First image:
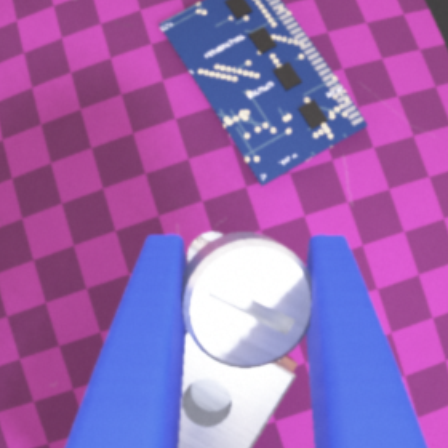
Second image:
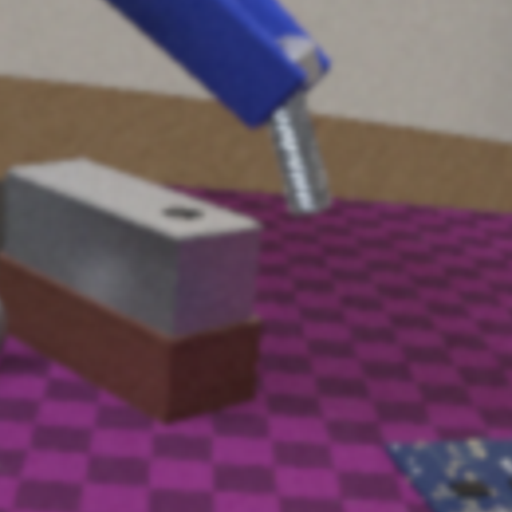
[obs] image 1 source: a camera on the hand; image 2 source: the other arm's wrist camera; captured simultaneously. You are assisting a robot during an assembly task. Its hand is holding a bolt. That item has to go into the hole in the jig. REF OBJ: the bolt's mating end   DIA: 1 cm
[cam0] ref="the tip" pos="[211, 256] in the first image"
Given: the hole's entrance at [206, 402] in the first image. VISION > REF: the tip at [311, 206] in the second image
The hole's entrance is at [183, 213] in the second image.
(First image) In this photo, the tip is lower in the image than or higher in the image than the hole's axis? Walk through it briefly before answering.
Tip at [211, 256], hole at [206, 402]
Gap along the axis ≈ 6.7 mm
Pushed straight in, it lands at [213, 259]
Its miss has a component of 144.1 px toward the top of the picture
Scale that way ≈ 4.82 px/mm
Offset = 144.1 / 4.82 = 29.9 mm
So: Higher
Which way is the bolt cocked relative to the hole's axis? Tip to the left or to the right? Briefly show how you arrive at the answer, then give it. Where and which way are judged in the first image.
Tip at [211, 256]
30 mm back along its center line: [242, 295]
If it were straight, that would be at [200, 236]
The difference has a component of 42.5 px to the right
At about 6.79 px/mm, that's 42.5 / 6.79 = 6.3 mm
Its rear end leans asin(6.3 / 30) = 12° that way, so its tip points to the left
So: Left
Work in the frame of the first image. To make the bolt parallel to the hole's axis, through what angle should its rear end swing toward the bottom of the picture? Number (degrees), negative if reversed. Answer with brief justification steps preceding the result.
Tip at [211, 256]
30 mm back along its center line: [242, 295]
If it were straight, that would be at [200, 236]
The difference has a component of 58.6 px toward the bottom of the picture
At about 6.78 px/mm, that's 58.6 / 6.78 = 8.6 mm
Its rear end leans asin(8.6 / 30) = 17° that way, so its tip points toward the top of the picture
So: -17
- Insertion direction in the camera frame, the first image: [0.00, 0.04, 1.00]
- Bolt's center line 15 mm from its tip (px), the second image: [294, 143]
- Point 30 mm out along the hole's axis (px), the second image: [192, 84]
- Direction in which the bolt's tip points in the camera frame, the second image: [0.27, 0.85, 0.45]
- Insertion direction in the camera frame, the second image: [-0.07, 0.93, 0.37]
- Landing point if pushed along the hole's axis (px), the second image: [308, 235]
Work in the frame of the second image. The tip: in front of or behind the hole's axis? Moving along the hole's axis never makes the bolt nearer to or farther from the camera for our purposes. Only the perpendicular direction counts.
In front
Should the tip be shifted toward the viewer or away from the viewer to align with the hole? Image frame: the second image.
Away
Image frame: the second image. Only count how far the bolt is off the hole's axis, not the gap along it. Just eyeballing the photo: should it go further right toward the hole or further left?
It should go further left.
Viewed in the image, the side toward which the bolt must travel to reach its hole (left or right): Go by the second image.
Left
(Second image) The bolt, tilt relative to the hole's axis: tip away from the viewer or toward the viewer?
Away
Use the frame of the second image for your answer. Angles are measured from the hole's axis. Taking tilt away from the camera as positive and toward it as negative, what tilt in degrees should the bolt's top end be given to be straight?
+8°
